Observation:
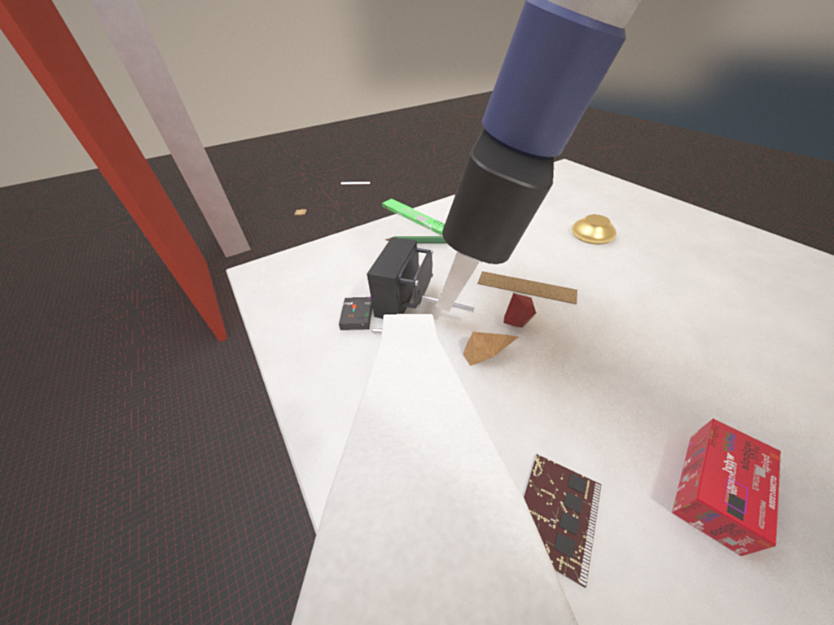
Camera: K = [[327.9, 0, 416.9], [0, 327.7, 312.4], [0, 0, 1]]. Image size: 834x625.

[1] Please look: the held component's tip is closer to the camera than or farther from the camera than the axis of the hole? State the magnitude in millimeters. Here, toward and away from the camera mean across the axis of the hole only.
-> Unclear from this view: somewhere between 2.0 mm closer and 16.0 mm farther. I'd look again from closer, or from another side.

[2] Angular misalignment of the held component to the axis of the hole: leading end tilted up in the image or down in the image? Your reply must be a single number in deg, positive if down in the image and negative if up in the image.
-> -3

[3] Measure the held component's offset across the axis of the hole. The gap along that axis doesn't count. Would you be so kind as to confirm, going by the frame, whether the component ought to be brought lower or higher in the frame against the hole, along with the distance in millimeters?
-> Higher, 4.6 mm

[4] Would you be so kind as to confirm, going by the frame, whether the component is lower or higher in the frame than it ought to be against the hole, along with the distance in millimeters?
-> Lower, 4.6 mm
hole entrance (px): (418, 292)
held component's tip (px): (422, 297)
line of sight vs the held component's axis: 79°
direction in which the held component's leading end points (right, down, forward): [-0.95, -0.24, 0.20]
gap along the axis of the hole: 3.5 mm
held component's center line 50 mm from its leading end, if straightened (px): (469, 306)
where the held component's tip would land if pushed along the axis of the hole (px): (419, 296)
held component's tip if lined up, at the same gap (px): (422, 293)
